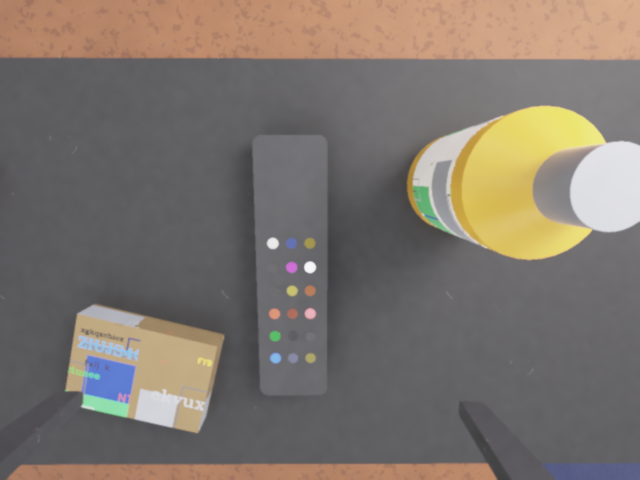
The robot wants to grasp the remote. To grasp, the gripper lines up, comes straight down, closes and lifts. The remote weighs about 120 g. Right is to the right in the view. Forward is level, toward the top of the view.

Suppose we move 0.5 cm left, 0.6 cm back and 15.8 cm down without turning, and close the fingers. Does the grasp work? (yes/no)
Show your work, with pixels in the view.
Open fingertips: [224, 267] and [362, 271]
Their height above the table: 0.7 cm
Way in: clear.
The fingers overlap it by 1.2 cm from their tips.
Width at the pads: 4.6 cm
Once gripped, the pads press on it head-on.
Weight: about 120 g
Center of mass: [292, 269], 0.1 cm horizontally from the middle of where it's gripped
The pads can hold that.
Answer: yes
